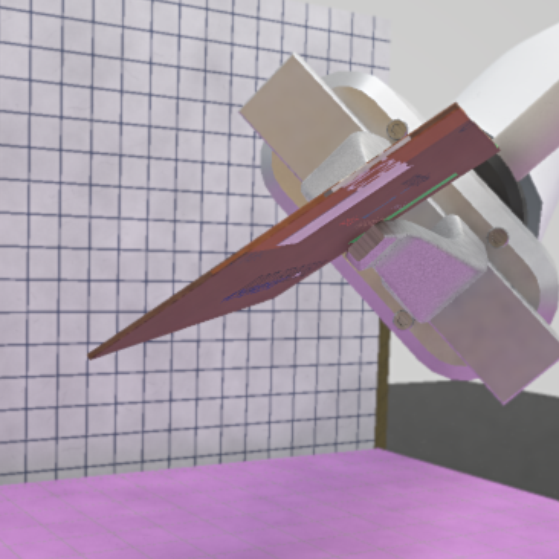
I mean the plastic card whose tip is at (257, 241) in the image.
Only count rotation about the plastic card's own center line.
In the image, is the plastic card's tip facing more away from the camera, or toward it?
toward

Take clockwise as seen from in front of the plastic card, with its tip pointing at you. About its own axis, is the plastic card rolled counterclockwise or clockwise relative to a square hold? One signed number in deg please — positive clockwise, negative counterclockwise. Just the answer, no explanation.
+10
